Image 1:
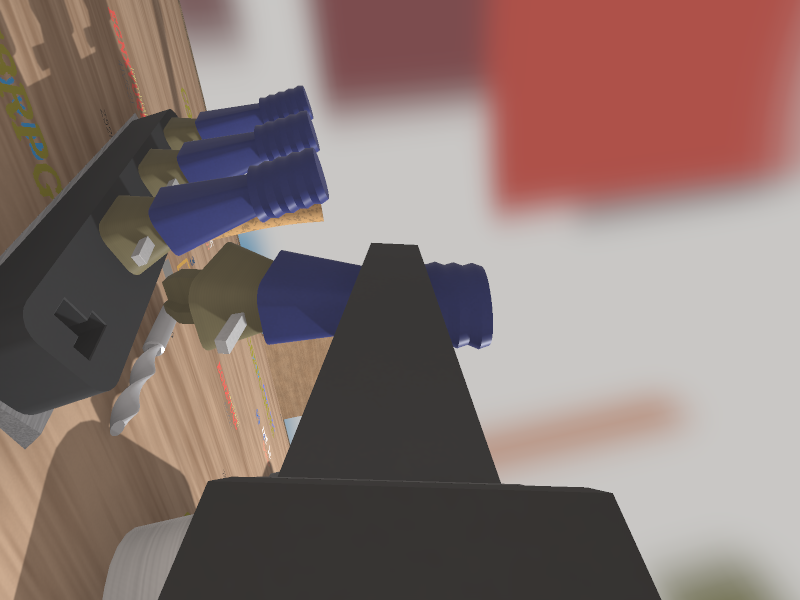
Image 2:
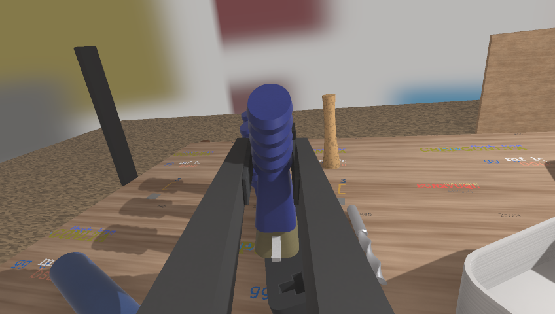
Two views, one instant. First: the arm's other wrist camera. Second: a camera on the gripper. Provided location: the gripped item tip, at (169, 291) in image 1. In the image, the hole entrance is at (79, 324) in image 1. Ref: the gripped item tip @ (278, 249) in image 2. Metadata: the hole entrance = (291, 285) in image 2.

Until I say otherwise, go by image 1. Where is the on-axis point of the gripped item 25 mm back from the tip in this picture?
(254, 294)

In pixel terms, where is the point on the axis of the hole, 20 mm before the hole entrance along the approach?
(147, 302)

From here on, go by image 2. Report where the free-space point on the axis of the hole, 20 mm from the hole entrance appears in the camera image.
(281, 259)

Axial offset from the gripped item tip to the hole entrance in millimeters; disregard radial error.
25.9 mm

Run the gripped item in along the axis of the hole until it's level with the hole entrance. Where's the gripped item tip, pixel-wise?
(290, 281)

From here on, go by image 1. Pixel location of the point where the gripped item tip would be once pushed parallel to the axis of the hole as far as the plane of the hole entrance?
(83, 319)

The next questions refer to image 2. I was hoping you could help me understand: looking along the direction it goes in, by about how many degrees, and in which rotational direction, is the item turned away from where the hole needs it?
8° clockwise

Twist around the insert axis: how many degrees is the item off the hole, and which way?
8°, clockwise

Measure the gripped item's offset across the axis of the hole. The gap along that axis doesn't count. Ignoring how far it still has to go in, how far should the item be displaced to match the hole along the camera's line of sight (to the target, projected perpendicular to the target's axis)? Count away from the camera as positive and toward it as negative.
-2.4 mm

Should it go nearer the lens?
Yes

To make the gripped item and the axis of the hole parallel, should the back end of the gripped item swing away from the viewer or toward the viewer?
Away

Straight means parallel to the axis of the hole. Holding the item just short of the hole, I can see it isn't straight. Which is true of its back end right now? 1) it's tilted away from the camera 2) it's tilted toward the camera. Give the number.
2

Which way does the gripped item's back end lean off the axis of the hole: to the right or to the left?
Right

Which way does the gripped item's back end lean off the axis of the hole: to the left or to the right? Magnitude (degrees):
11° right

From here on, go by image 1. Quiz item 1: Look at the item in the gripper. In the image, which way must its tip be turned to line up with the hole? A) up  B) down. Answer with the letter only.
B

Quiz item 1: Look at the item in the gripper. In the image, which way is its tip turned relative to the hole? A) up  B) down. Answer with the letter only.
A
